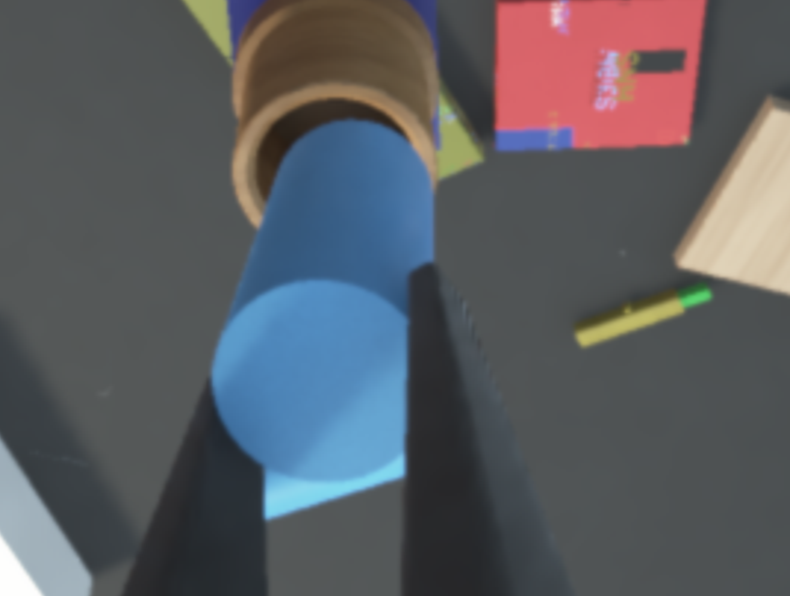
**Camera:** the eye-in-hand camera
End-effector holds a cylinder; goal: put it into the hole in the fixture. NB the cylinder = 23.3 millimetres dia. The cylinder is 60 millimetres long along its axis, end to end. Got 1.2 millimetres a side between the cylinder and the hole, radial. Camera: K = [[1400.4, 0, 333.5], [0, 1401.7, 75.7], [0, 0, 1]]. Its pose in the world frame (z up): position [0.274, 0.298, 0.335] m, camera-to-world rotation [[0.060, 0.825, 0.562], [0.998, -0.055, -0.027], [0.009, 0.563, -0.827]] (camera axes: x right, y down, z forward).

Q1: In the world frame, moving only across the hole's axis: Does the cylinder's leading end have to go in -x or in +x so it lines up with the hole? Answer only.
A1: +x

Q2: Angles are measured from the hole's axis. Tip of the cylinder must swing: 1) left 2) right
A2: 1

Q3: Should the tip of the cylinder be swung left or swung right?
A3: It should be swung left.

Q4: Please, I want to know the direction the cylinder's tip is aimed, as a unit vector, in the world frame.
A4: [0.35, 0.06, -0.94]

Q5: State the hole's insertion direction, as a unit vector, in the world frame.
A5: [0.14, 0.00, -0.99]

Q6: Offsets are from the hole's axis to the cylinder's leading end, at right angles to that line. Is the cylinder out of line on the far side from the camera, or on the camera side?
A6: On the camera side, 3.7 mm.

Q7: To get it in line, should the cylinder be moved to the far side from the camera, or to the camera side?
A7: To the far side from the camera, 3.7 mm.

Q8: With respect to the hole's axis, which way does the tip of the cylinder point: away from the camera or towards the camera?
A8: Away

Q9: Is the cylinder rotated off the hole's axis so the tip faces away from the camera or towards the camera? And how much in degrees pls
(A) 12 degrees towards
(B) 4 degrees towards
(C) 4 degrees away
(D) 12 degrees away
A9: D

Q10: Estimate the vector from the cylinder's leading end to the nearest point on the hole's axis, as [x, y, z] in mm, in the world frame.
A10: [3.6, -2.8, 0.5]

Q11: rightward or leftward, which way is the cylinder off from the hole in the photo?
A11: rightward
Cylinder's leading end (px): (353, 196)
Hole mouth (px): (335, 174)
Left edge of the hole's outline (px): (254, 175)
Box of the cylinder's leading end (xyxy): [275, 120, 432, 269]
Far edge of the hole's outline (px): (336, 243)
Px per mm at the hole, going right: 6.4
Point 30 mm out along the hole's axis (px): (335, 284)
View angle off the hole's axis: 30 degrees
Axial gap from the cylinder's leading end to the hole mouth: 12.9 mm
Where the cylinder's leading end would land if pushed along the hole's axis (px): (352, 153)
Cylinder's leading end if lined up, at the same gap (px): (335, 218)
